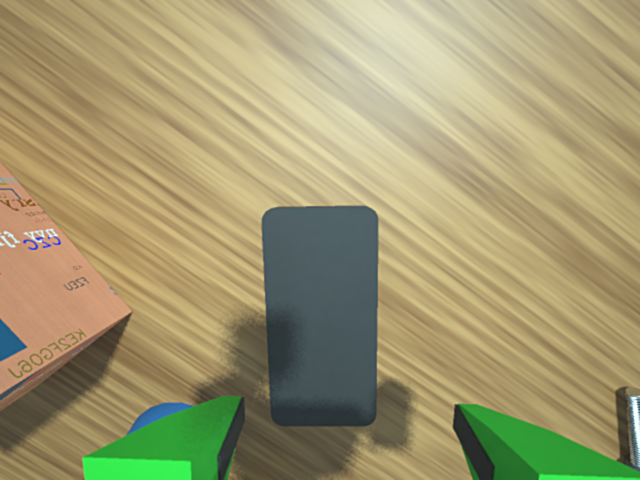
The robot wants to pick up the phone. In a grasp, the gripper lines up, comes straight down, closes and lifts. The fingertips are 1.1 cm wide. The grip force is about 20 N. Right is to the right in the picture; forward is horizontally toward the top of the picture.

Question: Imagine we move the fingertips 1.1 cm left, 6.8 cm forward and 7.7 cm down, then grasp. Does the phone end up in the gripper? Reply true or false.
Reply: true

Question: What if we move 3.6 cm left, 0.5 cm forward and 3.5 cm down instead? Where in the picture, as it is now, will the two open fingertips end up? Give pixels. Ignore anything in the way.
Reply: [193, 351] and [355, 356]

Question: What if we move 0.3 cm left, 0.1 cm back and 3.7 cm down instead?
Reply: [257, 360] and [418, 365]

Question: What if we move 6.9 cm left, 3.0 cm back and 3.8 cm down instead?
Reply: [139, 408] and [293, 413]

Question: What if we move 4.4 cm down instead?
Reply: [266, 352] and [421, 357]

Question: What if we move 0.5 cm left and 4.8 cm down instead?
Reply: [258, 348] and [410, 353]

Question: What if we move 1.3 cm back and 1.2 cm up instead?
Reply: [237, 462] and [463, 471]
